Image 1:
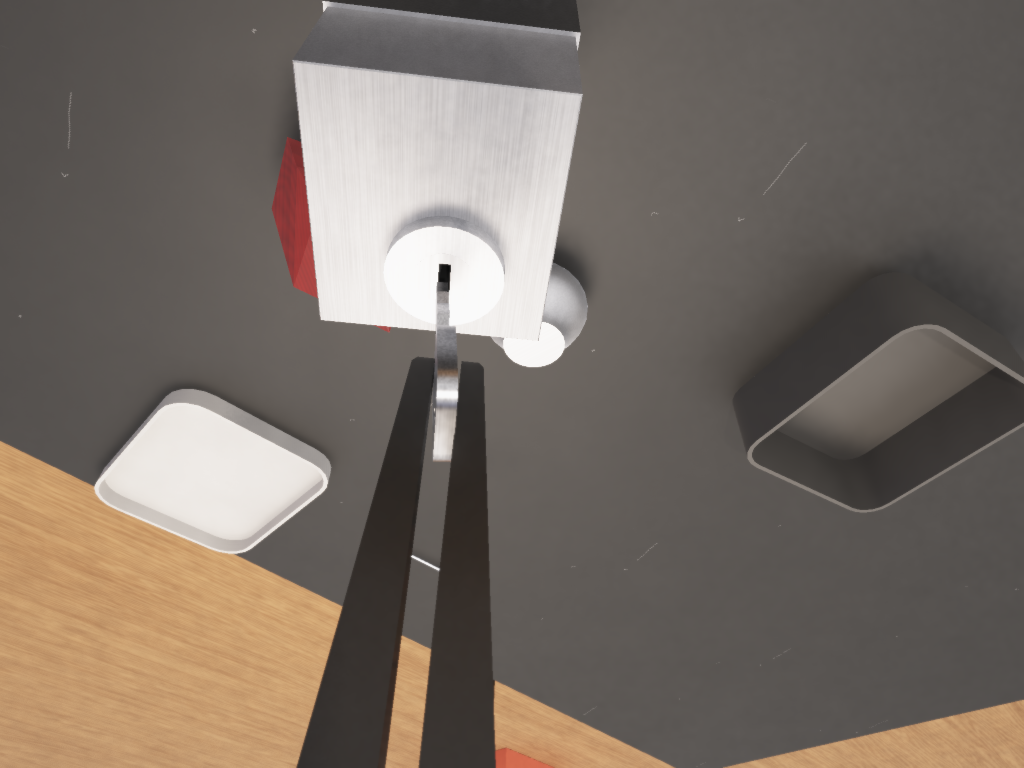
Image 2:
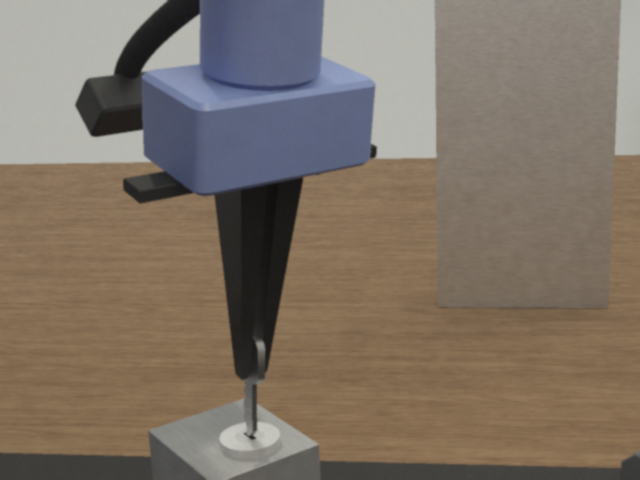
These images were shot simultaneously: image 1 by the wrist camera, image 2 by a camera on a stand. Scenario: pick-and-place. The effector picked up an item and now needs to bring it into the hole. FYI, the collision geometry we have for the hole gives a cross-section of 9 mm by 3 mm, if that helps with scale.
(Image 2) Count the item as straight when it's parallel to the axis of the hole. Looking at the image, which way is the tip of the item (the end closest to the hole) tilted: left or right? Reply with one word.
left

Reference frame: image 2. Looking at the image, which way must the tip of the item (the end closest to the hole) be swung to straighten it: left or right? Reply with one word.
right

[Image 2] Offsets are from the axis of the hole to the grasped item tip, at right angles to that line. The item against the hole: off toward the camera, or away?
toward the camera

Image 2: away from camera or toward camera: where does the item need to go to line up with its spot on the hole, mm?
away from camera, 1 mm

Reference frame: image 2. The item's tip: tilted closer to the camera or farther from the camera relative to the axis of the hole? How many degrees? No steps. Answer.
closer, 6°

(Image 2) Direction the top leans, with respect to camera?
Away from the camera.

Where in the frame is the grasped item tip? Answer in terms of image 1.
(441, 286)

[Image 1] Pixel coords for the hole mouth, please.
(444, 278)

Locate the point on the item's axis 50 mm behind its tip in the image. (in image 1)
(444, 431)

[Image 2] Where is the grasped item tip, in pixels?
(250, 434)

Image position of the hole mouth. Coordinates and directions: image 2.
(249, 435)

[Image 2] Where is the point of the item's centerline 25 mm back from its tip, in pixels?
(249, 385)

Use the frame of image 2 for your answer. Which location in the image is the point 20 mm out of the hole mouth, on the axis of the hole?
(247, 398)

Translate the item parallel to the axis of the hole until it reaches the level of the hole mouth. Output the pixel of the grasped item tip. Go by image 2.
(250, 437)

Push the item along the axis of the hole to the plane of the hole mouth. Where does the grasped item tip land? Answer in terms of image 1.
(442, 283)

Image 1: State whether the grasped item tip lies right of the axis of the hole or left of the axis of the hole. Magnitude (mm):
0 mm

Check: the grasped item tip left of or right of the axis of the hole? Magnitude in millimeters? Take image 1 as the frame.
0 mm

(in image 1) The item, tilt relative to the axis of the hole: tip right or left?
left

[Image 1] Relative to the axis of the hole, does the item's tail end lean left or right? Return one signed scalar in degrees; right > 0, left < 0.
5
